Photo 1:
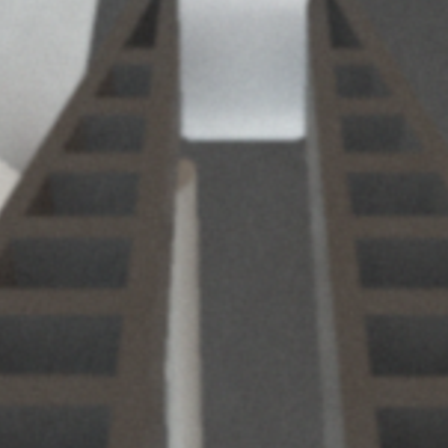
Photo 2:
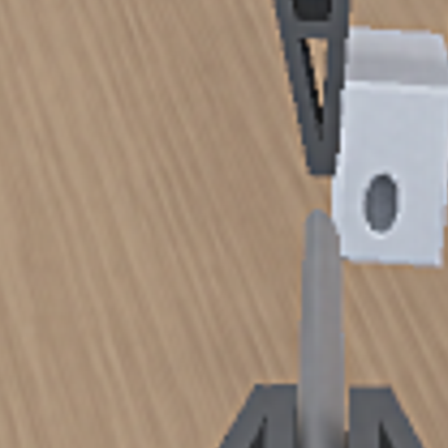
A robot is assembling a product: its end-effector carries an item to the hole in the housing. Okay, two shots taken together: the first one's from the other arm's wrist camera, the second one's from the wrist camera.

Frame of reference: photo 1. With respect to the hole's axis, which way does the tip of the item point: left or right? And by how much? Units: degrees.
0°
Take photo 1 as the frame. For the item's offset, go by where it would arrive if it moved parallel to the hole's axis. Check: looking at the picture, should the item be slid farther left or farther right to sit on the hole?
Farther right
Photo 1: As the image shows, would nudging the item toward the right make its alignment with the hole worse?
No
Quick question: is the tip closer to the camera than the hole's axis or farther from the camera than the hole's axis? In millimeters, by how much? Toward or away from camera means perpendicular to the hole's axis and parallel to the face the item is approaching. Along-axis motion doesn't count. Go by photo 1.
Closer, 0.1 mm
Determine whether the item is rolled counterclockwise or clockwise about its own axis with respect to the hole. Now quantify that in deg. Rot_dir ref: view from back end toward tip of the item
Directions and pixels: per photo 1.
Counterclockwise, 16°
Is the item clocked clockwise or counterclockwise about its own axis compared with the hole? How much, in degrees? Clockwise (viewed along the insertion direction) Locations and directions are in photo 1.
Counterclockwise, 16°
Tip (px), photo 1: (178, 175)
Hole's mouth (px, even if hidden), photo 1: (233, 68)
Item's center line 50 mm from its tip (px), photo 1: (183, 385)
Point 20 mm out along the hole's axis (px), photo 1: (234, 162)
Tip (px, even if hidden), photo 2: (322, 239)
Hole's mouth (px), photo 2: (381, 205)
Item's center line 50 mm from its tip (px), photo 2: (322, 361)
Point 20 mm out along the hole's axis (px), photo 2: (385, 242)
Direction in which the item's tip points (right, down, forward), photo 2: [0.01, -0.27, 0.96]
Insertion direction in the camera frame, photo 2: [0.01, -0.26, 0.97]
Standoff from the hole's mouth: 22.3 mm
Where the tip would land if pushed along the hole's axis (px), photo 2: (322, 198)
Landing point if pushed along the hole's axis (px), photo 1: (175, 70)
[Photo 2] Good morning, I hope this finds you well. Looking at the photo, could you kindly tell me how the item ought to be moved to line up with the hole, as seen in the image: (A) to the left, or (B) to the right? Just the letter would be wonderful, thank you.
B
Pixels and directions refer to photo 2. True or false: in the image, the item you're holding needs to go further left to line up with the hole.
False
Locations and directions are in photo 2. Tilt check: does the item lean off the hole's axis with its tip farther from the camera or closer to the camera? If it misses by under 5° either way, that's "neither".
neither
